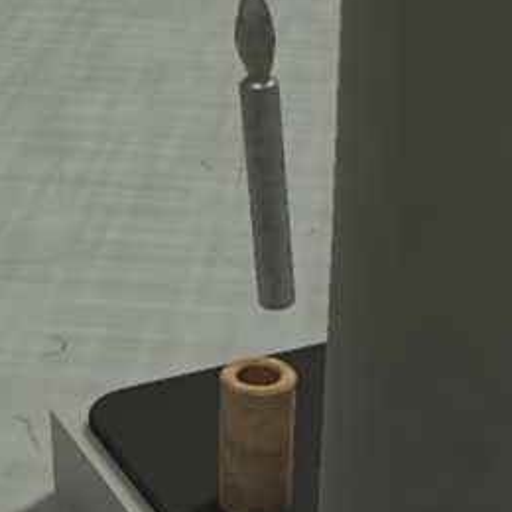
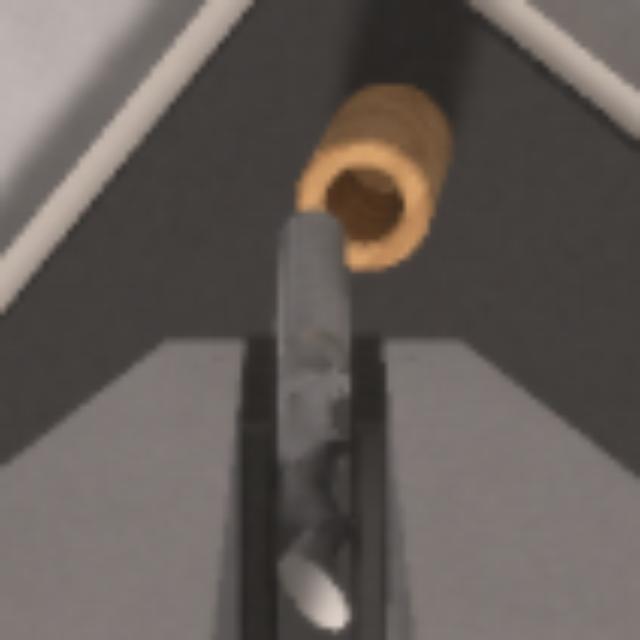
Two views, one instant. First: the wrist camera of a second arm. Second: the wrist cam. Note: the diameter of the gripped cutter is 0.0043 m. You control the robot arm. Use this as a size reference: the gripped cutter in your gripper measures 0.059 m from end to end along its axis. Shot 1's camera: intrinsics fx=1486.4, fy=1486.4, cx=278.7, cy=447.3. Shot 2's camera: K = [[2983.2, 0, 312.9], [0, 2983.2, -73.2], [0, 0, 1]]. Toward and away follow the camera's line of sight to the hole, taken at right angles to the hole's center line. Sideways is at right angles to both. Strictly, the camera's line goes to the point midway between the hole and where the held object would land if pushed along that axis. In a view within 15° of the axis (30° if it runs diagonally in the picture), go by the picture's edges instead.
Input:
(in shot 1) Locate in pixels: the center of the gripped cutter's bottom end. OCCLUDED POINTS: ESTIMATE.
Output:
(277, 304)

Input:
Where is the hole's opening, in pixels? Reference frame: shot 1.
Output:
(258, 373)

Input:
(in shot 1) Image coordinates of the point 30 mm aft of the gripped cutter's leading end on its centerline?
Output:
(255, 46)

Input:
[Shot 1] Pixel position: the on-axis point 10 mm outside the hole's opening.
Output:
(260, 299)

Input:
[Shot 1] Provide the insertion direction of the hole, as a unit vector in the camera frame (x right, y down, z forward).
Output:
[-0.03, 0.84, 0.54]

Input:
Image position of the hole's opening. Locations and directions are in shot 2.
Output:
(363, 205)

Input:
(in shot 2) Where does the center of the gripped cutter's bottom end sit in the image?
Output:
(313, 239)

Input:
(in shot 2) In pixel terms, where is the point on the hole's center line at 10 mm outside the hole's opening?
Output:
(346, 243)

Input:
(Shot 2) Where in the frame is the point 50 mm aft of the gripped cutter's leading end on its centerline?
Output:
(312, 519)

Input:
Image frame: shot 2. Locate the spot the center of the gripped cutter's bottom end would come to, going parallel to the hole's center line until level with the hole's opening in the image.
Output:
(331, 202)

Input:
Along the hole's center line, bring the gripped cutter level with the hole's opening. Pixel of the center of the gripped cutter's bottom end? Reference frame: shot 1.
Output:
(274, 378)

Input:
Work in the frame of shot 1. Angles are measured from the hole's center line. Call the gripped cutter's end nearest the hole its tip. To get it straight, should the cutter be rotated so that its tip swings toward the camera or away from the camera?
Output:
Away from the camera

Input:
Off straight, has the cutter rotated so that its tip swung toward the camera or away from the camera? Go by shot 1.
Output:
Toward the camera

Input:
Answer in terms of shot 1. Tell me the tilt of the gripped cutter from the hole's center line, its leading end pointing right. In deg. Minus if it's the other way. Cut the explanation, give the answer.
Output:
6

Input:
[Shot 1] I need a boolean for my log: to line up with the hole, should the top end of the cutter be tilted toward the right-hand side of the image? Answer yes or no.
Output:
yes

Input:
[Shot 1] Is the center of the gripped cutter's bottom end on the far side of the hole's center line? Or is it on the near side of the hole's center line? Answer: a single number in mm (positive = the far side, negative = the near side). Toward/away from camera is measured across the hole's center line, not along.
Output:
-1

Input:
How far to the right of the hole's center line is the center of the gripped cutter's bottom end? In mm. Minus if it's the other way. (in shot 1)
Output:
2

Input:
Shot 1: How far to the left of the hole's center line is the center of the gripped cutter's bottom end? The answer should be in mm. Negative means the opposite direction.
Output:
-2
